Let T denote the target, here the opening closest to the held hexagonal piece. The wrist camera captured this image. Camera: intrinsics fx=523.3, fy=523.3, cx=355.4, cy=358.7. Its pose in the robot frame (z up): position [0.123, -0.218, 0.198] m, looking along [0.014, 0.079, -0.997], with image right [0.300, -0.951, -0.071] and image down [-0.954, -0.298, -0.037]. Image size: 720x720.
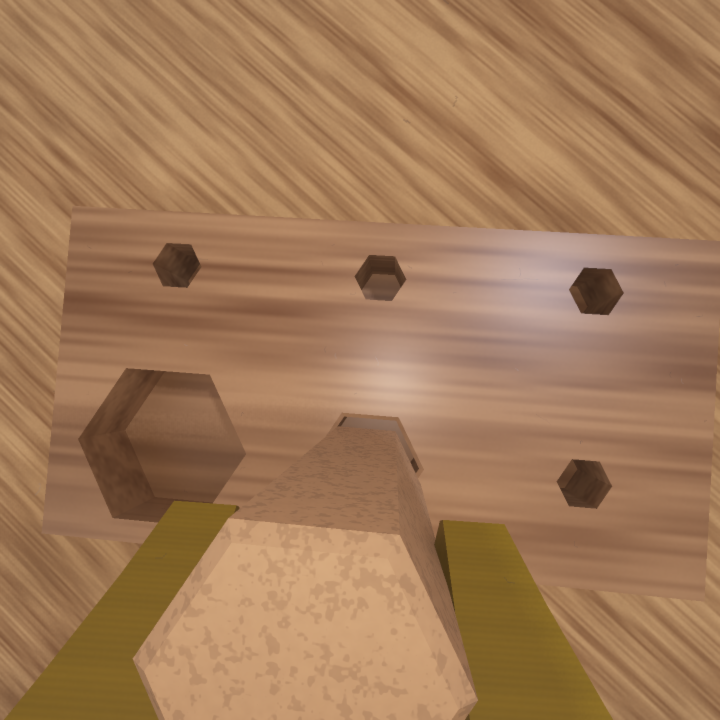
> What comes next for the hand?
It's lined up and straight, so slide it straight in.
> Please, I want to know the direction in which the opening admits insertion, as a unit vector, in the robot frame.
[0.00, 0.00, -1.00]
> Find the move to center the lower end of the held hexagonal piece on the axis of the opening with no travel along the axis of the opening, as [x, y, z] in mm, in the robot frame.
[0.3, 0.1, 0.0]
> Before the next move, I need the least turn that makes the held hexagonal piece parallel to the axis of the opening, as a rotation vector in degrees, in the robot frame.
[0, 0, 0]
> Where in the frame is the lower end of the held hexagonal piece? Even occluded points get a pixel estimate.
(363, 477)
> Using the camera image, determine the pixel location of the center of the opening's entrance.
(366, 464)
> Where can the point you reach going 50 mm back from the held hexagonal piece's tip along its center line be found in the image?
(336, 565)
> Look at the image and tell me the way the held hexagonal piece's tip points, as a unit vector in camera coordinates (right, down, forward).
[0.07, 0.04, 1.00]
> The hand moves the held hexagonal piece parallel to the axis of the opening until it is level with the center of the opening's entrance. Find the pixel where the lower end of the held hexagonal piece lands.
(366, 466)
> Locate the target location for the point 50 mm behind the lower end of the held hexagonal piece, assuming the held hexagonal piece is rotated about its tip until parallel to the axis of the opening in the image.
(336, 566)
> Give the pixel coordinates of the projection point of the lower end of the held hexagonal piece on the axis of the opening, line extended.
(362, 475)
